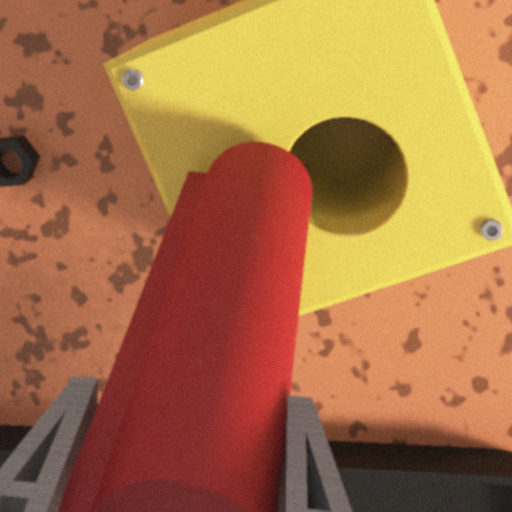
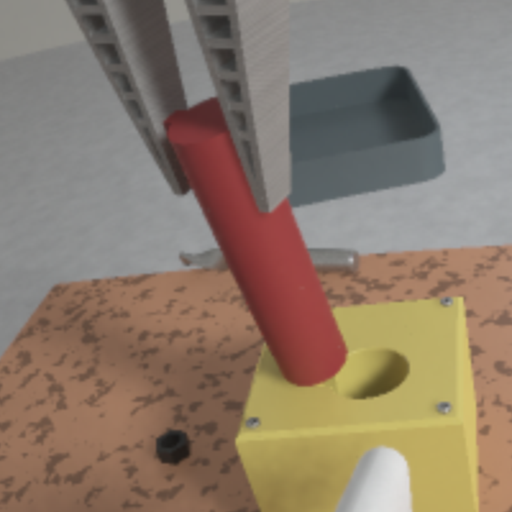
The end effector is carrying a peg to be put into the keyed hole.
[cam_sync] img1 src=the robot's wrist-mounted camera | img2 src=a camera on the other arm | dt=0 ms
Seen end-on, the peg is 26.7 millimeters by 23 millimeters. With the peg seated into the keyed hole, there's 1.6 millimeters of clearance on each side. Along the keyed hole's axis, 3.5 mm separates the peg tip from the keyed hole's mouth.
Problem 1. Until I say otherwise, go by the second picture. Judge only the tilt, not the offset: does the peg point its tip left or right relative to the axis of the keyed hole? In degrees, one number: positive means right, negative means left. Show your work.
Tip at [313, 359]
50 mm back along its center line: [261, 243]
If it were straight, that would be at [280, 222]
The difference has a component of 21.8 px left
At about 3.44 px/mm, that's 21.8 / 3.44 = 6.3 mm
Its rear end leans asin(6.3 / 50) = 7° that way, so its tip points right
Answer: 7
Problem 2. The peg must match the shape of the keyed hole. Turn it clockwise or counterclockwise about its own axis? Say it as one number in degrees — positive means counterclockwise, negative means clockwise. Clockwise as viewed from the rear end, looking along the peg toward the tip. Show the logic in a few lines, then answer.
Across its tip, its midline runs from [296, 385] to [331, 334]
Matched to the keyed hole, that would run from [310, 386] to [316, 334]
So it's rolled about 27° clockwise
Answer: 27
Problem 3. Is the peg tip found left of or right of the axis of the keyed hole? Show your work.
Tip at [313, 359], keyed hole at [368, 372]
Gap along the axis ≈ 3.5 mm
Pushed straight in, it lands at [316, 368]
Its miss has a component of 49.7 px left
Scale that way ≈ 3.08 px/mm
Offset = 49.7 / 3.08 = 16.1 mm
Answer: left
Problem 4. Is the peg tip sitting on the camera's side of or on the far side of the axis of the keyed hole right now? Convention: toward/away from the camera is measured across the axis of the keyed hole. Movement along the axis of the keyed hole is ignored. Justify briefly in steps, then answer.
The second picture: tip at [313, 359], keyed hole at [368, 372]
The first picture: tip at [258, 190], keyed hole at [344, 177]
Let g be the gap along the axis, d the offset away from the second picture's camera, and s the offset to the right in the second picture
s ≈ -16.1 mm
In the second picture it looks 7.7 mm out along the axis: 0.81 g + 0.59 d + 0.02 s = 7.7
In the first picture it looks 3.7 mm out along the axis: 0.26 g - 0.76 d - 0.59 s = 3.7
Solving: g = 3.5 mm, d = 8.8 mm
Answer: far side
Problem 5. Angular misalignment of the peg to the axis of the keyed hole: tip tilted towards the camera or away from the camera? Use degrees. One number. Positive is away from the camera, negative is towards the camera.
9
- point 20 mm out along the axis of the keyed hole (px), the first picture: [343, 204]
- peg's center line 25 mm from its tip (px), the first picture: [244, 252]
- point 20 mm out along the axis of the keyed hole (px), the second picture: [357, 320]
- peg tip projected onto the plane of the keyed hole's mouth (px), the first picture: [259, 185]
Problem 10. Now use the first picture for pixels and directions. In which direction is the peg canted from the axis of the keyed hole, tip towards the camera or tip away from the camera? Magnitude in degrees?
12 degrees towards
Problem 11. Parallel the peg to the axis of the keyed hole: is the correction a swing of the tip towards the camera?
no
